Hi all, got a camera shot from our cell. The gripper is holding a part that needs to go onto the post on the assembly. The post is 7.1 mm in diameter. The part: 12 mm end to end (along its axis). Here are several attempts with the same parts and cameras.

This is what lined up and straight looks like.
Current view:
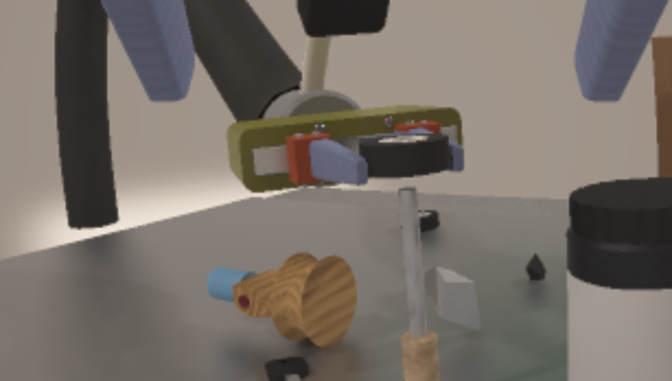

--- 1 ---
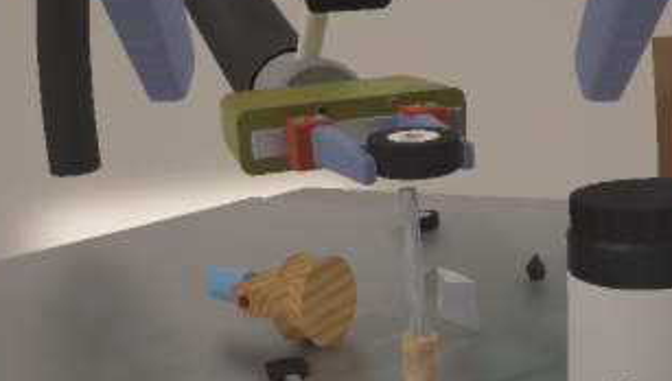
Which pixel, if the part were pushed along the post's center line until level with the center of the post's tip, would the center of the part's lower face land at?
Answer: (416, 192)
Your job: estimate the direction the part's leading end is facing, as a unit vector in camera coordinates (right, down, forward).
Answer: [0.05, 0.98, 0.19]

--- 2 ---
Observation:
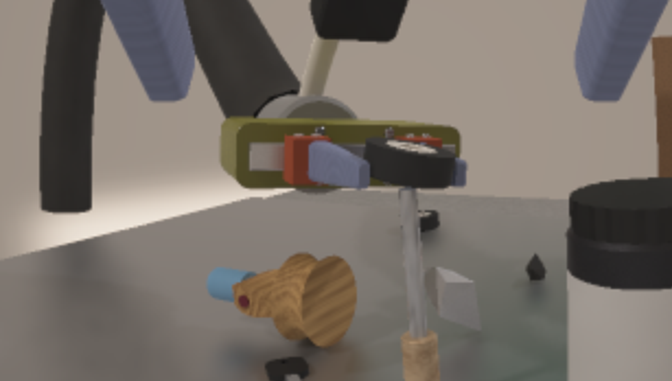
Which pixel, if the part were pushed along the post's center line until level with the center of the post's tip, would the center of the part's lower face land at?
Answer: (406, 191)
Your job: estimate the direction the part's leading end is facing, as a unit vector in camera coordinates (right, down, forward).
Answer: [-0.17, 0.98, 0.11]

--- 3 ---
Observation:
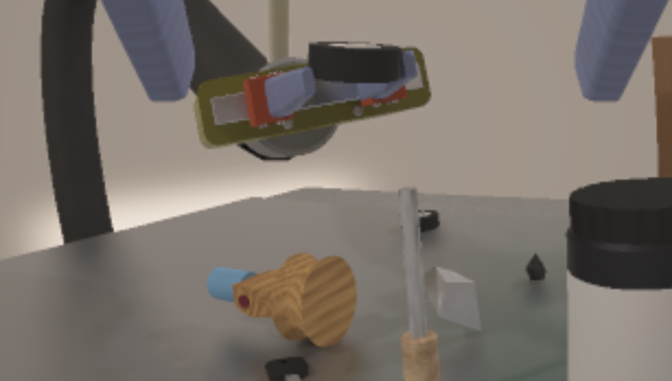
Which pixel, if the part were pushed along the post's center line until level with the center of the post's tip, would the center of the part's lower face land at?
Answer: (363, 195)
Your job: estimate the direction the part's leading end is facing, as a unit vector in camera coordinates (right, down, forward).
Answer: [-0.05, 0.98, 0.18]

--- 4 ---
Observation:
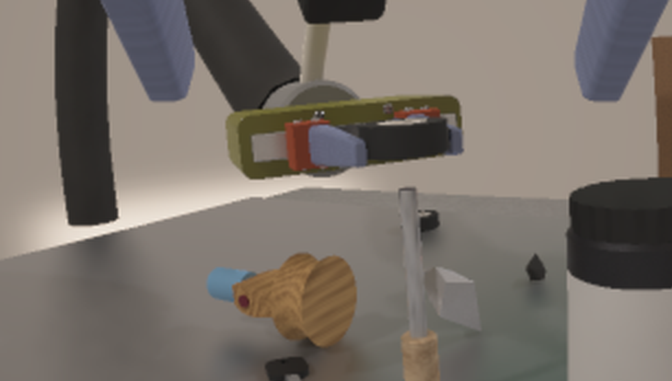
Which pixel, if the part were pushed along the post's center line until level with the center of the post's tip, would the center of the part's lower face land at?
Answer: (407, 189)
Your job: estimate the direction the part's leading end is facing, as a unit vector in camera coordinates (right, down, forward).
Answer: [0.08, 0.99, 0.09]

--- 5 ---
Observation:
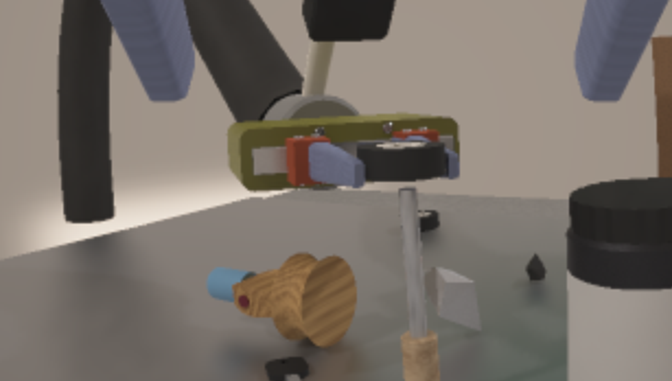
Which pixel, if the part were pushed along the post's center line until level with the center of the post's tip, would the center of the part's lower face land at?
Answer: (403, 187)
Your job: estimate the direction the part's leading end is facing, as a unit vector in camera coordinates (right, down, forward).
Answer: [0.04, 1.00, 0.07]

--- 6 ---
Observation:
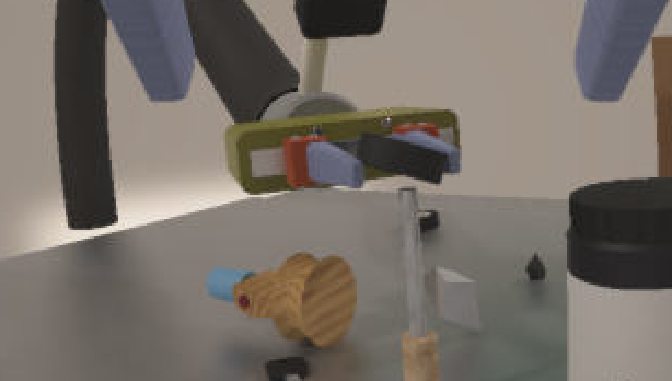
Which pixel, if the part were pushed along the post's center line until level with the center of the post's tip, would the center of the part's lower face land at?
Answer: (398, 189)
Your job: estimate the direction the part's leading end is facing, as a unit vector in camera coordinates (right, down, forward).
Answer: [-0.26, 0.96, -0.06]

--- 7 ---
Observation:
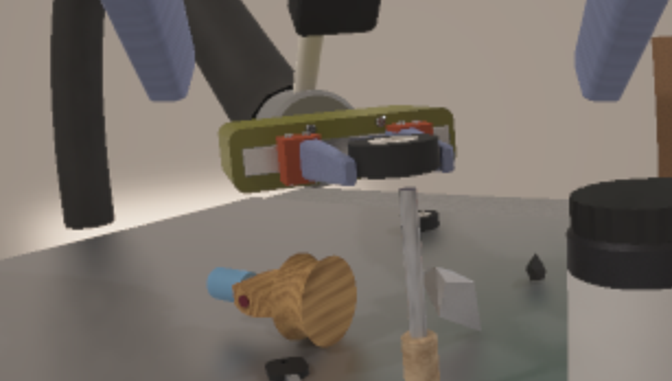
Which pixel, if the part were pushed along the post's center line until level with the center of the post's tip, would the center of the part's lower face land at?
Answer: (397, 191)
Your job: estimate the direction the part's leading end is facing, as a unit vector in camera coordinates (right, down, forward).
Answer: [0.08, 0.99, 0.08]
